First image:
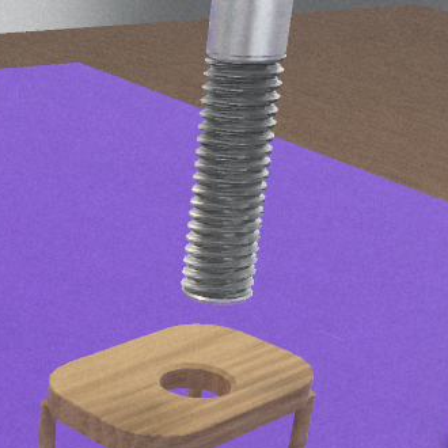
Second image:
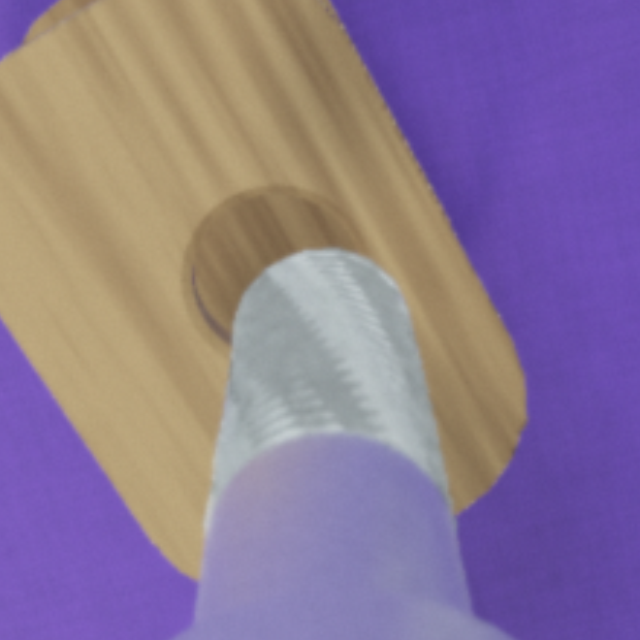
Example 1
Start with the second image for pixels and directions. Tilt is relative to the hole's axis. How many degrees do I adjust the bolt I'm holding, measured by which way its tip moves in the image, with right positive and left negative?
-2°
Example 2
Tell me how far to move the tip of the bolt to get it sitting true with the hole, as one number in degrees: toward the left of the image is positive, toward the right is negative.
2°
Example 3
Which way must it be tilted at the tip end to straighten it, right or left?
left
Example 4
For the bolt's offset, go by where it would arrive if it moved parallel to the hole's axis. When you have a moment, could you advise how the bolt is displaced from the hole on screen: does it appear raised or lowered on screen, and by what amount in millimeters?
Raised, 0.9 mm
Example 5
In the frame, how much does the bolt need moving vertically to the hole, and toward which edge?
0.9 mm, toward the bottom edge
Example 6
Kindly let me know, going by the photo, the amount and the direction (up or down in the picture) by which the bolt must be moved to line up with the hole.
Down, 0.9 mm
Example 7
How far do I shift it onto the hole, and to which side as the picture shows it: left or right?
4.5 mm to the left
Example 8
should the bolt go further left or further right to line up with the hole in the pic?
further left
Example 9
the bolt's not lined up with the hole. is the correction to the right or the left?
to the left
